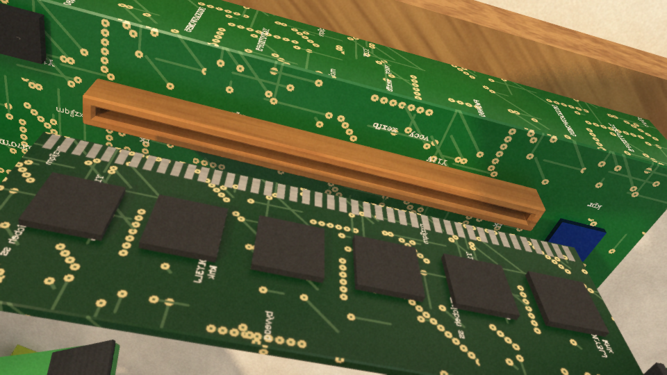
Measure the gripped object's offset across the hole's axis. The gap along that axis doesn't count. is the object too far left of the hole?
no

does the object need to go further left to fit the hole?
yes

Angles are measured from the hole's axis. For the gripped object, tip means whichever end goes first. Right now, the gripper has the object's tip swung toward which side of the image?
Left

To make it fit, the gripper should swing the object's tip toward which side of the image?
Right

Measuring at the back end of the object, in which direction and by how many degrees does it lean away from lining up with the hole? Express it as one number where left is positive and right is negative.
-2.0°

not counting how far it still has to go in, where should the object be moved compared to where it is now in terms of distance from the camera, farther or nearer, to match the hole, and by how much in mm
farther, 7.0 mm
